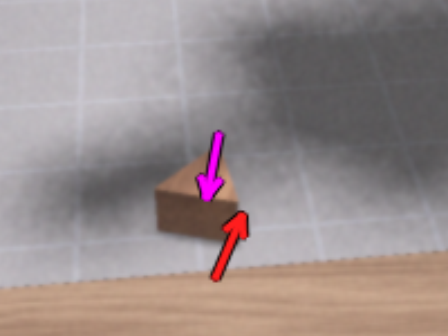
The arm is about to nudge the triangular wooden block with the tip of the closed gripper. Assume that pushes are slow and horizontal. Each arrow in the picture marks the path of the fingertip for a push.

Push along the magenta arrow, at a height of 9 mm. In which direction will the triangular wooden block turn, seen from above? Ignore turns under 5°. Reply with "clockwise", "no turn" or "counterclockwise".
clockwise
